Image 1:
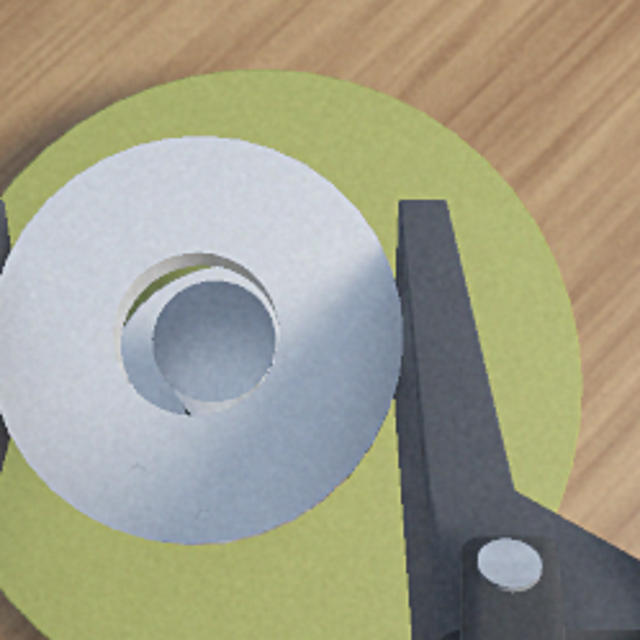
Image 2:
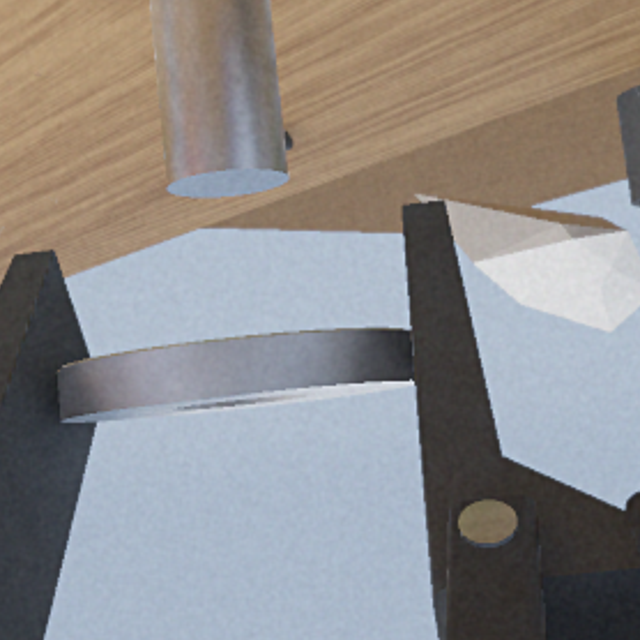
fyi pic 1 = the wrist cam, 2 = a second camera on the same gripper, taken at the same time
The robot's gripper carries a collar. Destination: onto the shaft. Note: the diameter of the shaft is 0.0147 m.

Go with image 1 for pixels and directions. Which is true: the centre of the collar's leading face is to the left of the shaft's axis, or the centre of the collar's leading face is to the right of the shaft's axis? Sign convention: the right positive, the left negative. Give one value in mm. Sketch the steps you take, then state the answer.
Leading end at (200,342), shaft at (214,340)
Gap along the axis ≈ 20.5 mm
Pushed straight on, it lands at (214,371)
Its miss has a component of 0.7 px to the right
Scale that way ≈ 8.49 px/mm
Offset = 0.7 / 8.49 = 0.1 mm
=> 0.1
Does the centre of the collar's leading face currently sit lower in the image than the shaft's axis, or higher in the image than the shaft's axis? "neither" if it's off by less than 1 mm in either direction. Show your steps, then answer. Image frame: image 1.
Leading end at (200,342), shaft at (214,340)
Gap along the axis ≈ 20.5 mm
Pushed straight on, it lands at (214,371)
Its miss has a component of 31.3 px toward the bottom of the picture
Scale that way ≈ 8.38 px/mm
Offset = 31.3 / 8.38 = 3.7 mm
=> lower
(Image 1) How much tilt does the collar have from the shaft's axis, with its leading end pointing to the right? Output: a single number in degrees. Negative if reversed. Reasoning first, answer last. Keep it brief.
Leading end at (200,342)
10 mm back along its center line: (192,325)
If it were straight, that would be at (192,325)
The difference has a component of 0.0 px to the left
At about 10.42 px/mm, that's 0.0 / 10.42 = 0.0 mm
Its tail end leans asin(0.0 / 10) = 0° that way
=> 0
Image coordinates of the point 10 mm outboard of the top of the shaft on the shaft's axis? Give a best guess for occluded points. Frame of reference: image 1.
(207,325)
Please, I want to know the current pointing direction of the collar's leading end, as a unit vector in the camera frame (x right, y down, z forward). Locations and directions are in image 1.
[0.00, 0.23, 0.97]
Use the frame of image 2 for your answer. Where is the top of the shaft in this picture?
(228,183)
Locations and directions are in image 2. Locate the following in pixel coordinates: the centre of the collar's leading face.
(239,352)
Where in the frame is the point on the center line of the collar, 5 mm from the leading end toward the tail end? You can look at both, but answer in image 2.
(243,396)
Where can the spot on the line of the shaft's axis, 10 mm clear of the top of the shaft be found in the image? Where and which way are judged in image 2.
(236,266)
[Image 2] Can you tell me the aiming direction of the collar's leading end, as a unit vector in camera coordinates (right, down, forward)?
[-0.11, -0.98, 0.13]
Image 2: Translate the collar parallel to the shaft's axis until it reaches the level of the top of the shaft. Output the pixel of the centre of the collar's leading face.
(221,177)
